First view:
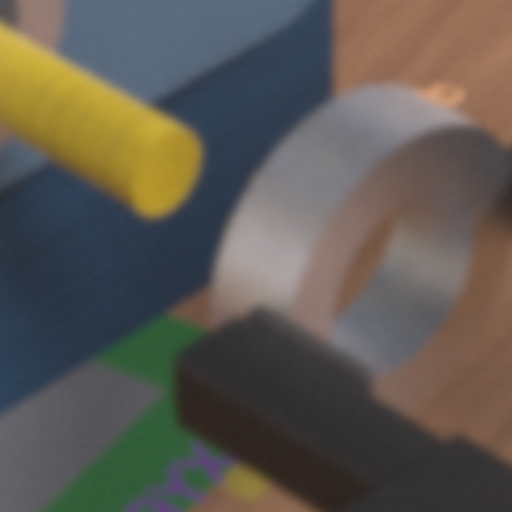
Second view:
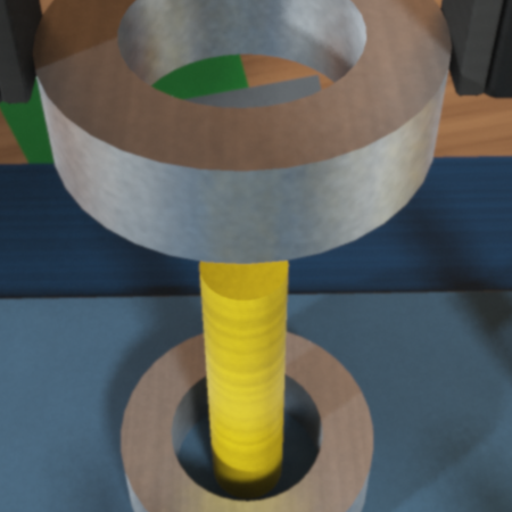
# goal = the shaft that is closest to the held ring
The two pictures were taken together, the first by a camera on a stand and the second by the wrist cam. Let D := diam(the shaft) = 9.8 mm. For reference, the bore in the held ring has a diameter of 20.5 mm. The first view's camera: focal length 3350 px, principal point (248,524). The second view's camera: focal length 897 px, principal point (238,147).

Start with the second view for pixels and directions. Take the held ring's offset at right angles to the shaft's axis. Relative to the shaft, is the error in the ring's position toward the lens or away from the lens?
Toward the lens

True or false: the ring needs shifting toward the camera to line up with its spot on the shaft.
False

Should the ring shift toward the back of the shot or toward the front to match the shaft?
Toward the back
